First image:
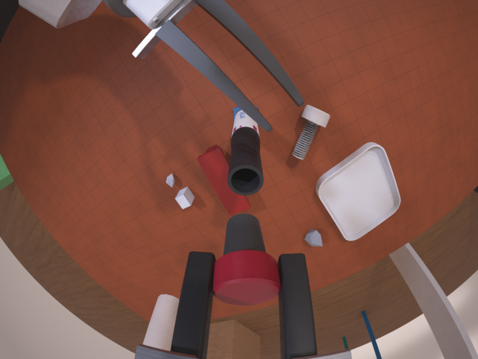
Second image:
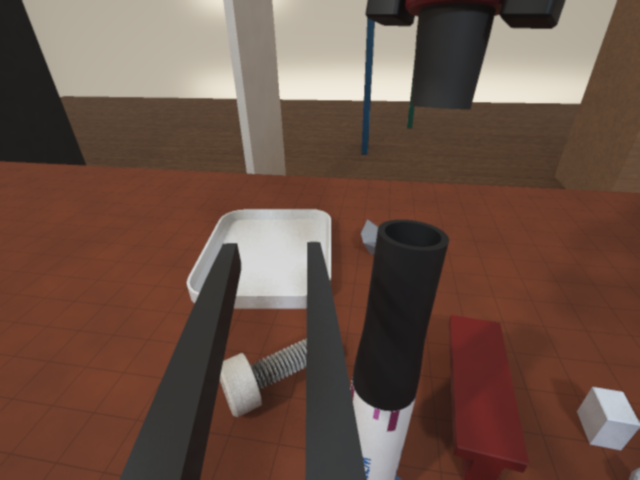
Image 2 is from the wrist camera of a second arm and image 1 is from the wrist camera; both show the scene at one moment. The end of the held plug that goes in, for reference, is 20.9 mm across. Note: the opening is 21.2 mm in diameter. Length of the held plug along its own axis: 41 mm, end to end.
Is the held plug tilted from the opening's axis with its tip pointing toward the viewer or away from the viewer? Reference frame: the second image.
Toward
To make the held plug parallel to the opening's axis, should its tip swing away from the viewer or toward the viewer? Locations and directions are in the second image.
Away
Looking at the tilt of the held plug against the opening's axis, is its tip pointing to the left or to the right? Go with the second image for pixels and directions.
Right
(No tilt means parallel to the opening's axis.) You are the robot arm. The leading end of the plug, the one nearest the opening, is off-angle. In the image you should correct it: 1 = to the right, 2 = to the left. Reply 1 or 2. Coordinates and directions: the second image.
2
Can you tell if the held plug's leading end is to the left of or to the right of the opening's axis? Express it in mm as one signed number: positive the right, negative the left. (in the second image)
1.0
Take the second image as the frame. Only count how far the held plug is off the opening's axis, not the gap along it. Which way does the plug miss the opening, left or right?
right
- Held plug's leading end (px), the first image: (243, 225)
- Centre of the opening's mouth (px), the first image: (245, 181)
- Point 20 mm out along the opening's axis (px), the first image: (245, 197)
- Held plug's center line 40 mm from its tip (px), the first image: (246, 292)
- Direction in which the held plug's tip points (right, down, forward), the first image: [-0.03, -0.57, 0.82]
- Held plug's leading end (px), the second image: (440, 107)
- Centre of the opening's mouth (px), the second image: (412, 233)
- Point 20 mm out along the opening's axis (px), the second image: (422, 182)
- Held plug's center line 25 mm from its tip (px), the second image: (455, 16)
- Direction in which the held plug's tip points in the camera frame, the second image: [-0.04, 0.92, 0.39]
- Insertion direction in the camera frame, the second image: [-0.05, 0.89, 0.45]
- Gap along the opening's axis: 45.4 mm
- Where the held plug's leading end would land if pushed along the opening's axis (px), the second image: (415, 234)
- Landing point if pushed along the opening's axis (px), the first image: (243, 180)
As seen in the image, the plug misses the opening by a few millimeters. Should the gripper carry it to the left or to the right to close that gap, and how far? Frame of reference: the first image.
To the right, 1.2 mm
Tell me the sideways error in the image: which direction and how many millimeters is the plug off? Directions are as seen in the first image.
Left, 1.2 mm
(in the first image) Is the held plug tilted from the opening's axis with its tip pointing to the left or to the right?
Left
